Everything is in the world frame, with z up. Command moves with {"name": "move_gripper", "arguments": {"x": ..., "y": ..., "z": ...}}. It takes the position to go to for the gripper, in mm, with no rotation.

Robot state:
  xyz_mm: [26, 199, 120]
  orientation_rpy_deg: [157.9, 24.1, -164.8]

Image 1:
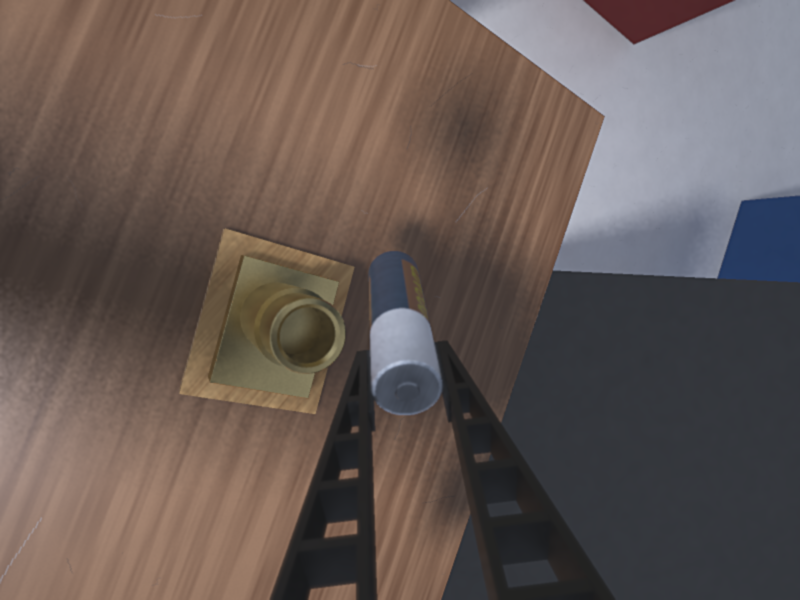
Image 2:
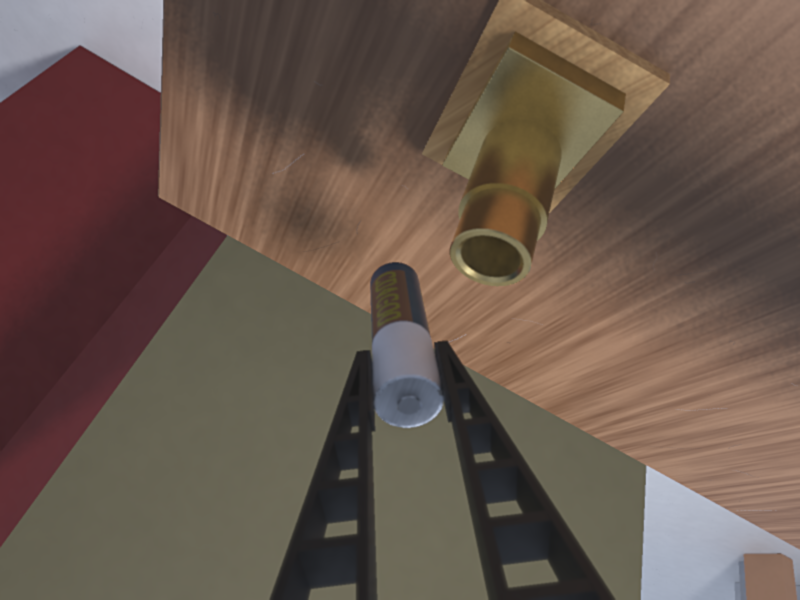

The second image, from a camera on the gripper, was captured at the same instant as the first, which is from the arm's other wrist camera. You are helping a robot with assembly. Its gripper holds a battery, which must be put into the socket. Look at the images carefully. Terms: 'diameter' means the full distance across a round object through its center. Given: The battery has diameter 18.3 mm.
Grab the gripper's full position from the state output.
[26, 199, 120]
